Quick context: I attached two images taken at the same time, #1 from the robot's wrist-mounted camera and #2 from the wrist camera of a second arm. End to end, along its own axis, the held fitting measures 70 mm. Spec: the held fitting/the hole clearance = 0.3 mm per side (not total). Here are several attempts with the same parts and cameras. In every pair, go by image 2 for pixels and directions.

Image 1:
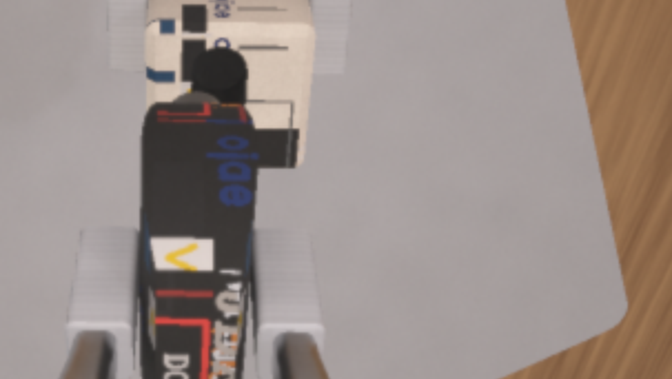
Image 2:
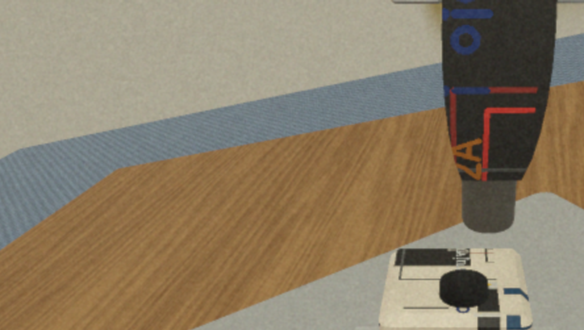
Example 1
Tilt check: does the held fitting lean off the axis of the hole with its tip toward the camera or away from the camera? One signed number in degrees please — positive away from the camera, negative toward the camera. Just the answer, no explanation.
4
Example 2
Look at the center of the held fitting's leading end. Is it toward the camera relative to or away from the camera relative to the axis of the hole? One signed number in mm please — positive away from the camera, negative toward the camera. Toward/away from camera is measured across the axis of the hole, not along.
-0.3
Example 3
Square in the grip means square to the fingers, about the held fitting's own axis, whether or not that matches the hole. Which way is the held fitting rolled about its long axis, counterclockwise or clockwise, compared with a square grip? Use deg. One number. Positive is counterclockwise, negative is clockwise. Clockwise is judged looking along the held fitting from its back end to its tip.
-1
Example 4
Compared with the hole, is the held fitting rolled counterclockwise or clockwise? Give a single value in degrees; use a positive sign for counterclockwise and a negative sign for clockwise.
-1
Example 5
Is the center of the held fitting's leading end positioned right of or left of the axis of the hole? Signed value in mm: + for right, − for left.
5.6
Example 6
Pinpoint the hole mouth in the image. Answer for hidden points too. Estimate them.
x=463, y=287
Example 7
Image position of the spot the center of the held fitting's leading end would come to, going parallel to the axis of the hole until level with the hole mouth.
x=485, y=288
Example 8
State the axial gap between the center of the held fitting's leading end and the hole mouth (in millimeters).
21.0 mm

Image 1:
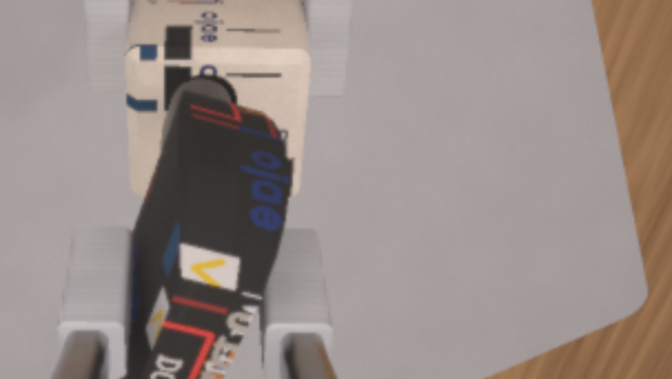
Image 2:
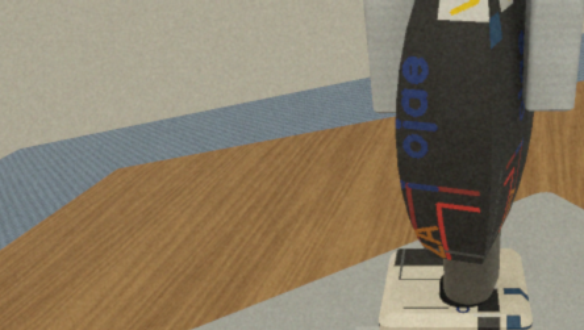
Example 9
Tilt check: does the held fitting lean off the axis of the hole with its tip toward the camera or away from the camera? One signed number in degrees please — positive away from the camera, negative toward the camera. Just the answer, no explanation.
3
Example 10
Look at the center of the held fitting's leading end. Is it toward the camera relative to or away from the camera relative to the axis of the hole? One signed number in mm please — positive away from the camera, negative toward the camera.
-0.1
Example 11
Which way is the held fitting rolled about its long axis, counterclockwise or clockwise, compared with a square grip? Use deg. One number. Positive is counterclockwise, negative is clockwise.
-17
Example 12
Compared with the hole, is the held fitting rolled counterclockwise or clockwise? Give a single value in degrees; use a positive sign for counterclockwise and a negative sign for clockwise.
-17
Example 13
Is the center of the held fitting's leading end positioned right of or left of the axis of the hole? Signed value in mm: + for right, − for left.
2.1
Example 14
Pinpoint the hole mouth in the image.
x=463, y=287
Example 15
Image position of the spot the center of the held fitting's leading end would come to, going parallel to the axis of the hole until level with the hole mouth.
x=472, y=287
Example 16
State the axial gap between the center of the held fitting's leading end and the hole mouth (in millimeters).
1.2 mm
